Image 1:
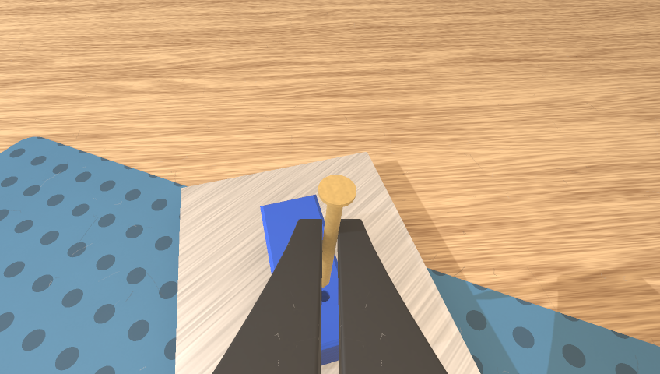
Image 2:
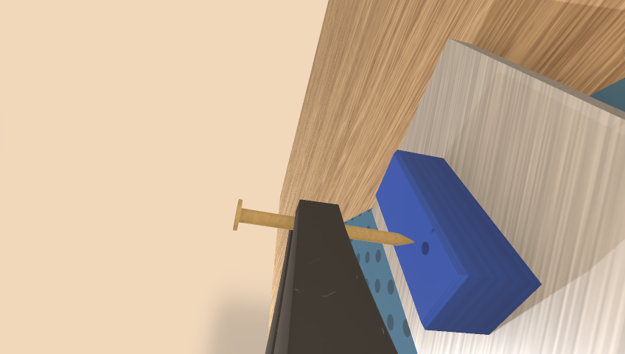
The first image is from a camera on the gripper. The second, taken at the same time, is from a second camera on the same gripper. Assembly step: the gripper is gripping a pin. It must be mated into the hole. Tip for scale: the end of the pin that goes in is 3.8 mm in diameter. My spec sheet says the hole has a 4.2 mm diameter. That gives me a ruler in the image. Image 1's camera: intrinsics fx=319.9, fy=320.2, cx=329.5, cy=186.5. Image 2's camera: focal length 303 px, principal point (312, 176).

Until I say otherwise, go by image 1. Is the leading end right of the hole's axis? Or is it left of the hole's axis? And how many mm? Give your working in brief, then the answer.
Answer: Leading end at (322, 286), hole at (324, 295)
Gap along the axis ≈ 3.2 mm
Pushed straight in, it lands at (323, 290)
Its miss has a component of 1.0 px left
Scale that way ≈ 2.8 px/mm
Offset = 1.0 / 2.8 = 0.4 mm
Final answer: 0.4 mm left
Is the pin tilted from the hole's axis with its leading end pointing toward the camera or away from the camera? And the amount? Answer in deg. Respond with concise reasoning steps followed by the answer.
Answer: If it were straight, the pin would be seen about 23° from end-on
It's seen about 22° from end-on
Its rear end leans 23 - 22 = 1° toward the camera, so its leading end points away from the camera
Final answer: 1° away
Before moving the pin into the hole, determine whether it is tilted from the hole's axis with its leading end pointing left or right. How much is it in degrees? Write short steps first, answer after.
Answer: Leading end at (322, 286)
50 mm back along its center line: (335, 202)
If it were straight, that would be at (319, 198)
The difference has a component of 15.8 px right
At about 4.31 px/mm, that's 15.8 / 4.31 = 3.7 mm
Its rear end leans asin(3.7 / 50) = 4° that way, so its leading end points left
Final answer: 4° left
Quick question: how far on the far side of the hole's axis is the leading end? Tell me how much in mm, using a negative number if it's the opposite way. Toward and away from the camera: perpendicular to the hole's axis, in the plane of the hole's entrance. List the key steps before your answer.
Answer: Image 1: leading end at (322, 286), hole at (324, 295)
Image 2: leading end at (413, 242), hole at (425, 248)
Let g be the gap along the axis, d the offset away from image 1's camera, and s the offset to the right in image 1
s ≈ -0.4 mm
In image 1 it looks 3.0 mm out along the axis: 0.37 g + 0.93 d = 3.0
In image 2 it looks 3.4 mm out along the axis: 0.85 g + 0.28 d - 0.44 s = 3.4
Solving: g = 3.1 mm, d = 2.0 mm
Final answer: +2.0
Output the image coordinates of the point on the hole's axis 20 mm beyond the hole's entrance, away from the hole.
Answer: (323, 270)
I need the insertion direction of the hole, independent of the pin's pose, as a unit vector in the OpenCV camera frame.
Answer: [0.00, 0.65, 0.76]
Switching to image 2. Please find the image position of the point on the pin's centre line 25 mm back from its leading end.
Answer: (339, 230)
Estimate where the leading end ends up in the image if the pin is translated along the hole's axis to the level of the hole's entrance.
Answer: (423, 243)
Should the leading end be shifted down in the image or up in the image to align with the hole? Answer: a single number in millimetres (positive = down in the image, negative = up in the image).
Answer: +1.4
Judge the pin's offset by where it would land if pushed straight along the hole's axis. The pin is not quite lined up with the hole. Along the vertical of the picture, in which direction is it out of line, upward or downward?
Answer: Upward
